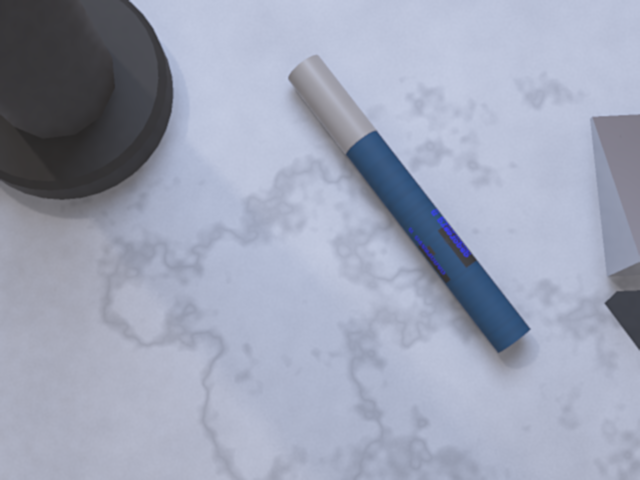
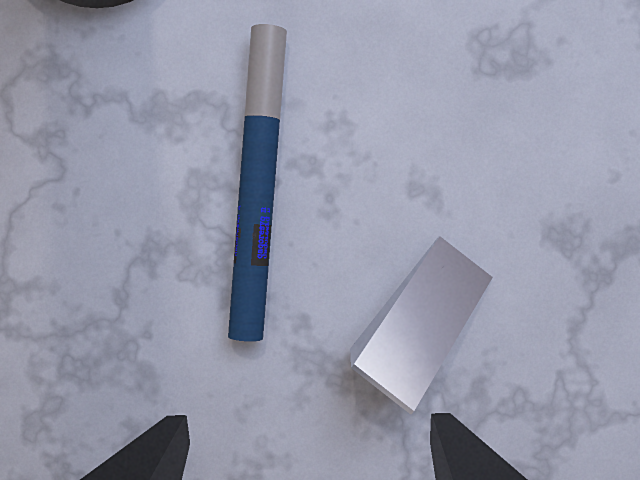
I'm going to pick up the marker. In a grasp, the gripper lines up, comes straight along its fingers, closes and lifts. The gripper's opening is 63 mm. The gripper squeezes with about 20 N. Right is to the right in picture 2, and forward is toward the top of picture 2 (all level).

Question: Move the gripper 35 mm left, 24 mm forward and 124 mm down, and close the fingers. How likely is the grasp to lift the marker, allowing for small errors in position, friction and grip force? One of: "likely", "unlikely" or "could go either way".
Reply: likely

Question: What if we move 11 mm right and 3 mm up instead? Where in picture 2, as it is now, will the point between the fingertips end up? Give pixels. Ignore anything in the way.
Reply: [351, 432]

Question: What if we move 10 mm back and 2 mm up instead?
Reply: [308, 467]

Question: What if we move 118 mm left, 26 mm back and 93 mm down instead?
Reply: [37, 415]

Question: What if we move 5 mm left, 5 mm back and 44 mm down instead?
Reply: [300, 399]

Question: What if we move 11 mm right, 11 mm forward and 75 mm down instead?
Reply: [349, 334]

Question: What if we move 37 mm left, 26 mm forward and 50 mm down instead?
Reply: [207, 304]

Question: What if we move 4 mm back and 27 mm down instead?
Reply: [313, 411]
